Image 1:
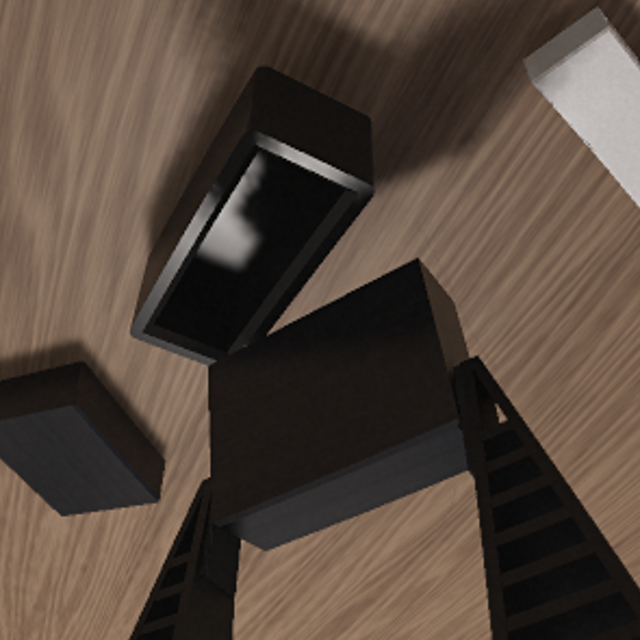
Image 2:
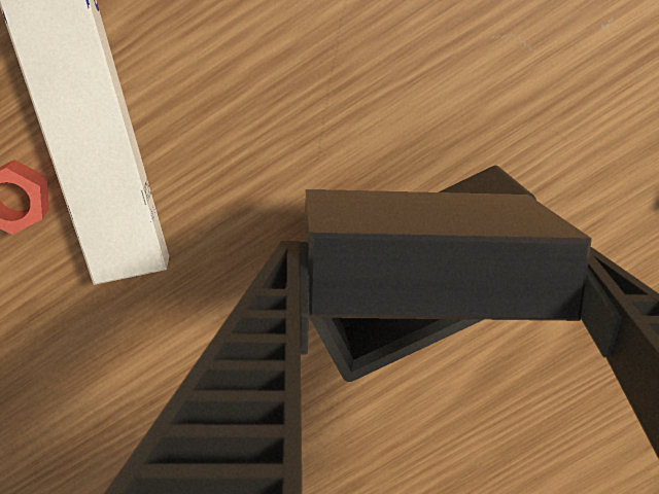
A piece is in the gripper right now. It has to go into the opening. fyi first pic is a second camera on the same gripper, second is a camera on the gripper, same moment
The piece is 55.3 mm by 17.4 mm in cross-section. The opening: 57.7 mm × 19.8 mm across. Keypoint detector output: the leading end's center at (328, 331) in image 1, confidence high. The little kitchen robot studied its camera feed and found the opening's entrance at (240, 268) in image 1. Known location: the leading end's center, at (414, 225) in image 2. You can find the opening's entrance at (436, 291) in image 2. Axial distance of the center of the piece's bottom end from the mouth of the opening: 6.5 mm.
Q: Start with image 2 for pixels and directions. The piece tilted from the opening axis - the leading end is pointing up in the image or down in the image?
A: Down

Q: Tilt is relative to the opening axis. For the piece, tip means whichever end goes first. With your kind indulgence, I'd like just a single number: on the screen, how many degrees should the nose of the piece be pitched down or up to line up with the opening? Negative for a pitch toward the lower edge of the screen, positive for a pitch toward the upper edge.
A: +6.1°

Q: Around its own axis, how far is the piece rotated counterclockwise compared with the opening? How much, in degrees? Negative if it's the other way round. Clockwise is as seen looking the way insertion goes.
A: -27.5

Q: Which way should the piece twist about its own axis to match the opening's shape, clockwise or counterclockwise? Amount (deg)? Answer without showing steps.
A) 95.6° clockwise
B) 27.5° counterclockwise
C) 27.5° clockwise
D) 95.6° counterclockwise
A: B

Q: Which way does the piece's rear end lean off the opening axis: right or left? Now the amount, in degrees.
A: Left, 4.2°

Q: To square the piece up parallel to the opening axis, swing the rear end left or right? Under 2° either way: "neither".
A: Right

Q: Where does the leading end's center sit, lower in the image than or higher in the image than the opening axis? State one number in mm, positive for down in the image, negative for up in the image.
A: -21.9
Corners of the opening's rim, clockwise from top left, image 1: (258, 155), (345, 195), (226, 358), (152, 330)
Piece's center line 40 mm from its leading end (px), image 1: (350, 485)
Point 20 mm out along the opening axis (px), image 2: (456, 326)
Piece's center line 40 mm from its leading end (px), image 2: (447, 275)
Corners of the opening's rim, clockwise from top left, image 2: (324, 308), (521, 214), (544, 274), (354, 363)
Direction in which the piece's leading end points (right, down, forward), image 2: [-0.06, -0.28, 0.96]
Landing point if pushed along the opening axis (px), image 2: (409, 216)
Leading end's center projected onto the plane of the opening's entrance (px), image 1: (328, 310)

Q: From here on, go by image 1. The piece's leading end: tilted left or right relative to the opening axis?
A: Left
